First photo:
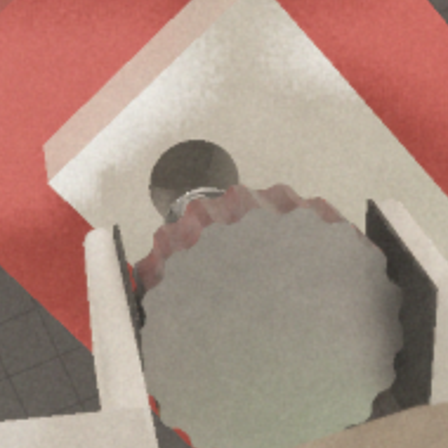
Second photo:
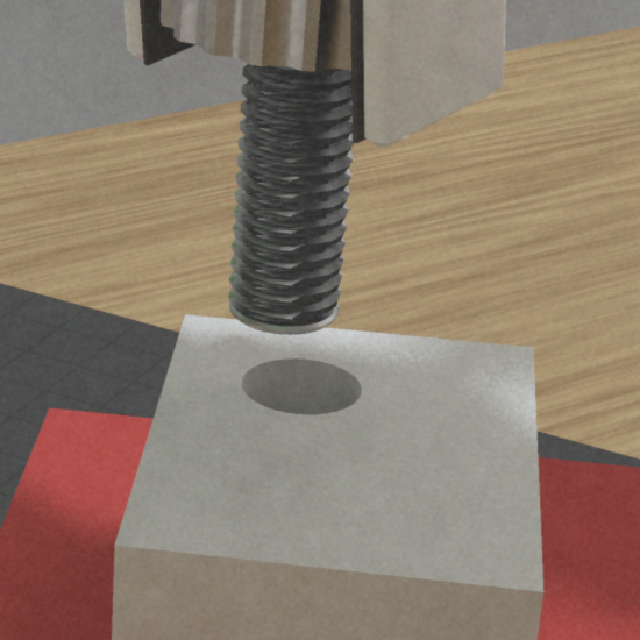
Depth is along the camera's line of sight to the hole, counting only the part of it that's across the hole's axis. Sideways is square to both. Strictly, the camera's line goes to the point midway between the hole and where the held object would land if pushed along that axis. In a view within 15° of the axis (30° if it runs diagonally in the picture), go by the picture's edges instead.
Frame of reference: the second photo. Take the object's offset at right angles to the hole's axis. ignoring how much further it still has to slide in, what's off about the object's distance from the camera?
it's too close
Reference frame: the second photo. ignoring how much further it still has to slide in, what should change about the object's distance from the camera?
make it farther
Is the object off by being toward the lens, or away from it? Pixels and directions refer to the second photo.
Toward the lens, 2.4 mm.
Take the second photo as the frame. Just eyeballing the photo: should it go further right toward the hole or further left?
It should go further right.
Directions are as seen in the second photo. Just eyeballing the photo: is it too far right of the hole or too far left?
It's too far left.
